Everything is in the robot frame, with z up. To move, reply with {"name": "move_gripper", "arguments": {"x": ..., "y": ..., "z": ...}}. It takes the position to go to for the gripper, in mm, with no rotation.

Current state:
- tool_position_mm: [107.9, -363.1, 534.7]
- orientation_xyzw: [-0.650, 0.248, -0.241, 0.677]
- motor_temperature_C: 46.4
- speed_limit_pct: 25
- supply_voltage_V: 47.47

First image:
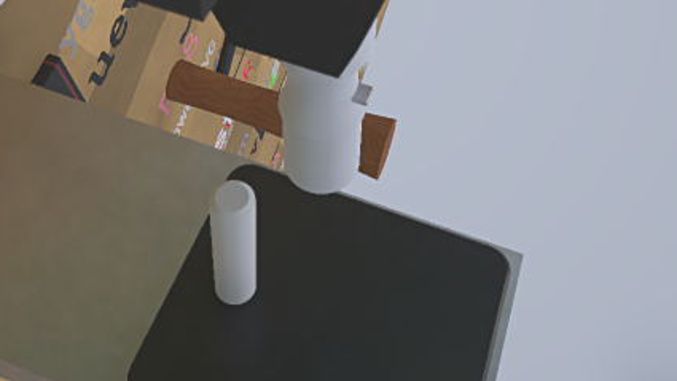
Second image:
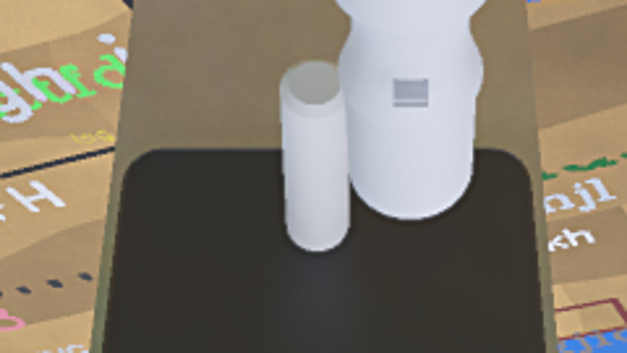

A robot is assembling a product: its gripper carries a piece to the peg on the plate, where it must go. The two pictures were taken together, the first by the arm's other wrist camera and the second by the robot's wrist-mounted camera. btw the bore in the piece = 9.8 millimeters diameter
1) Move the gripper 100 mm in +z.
{"name": "move_gripper", "arguments": {"x": 107.9, "y": -363.1, "z": 634.7}}
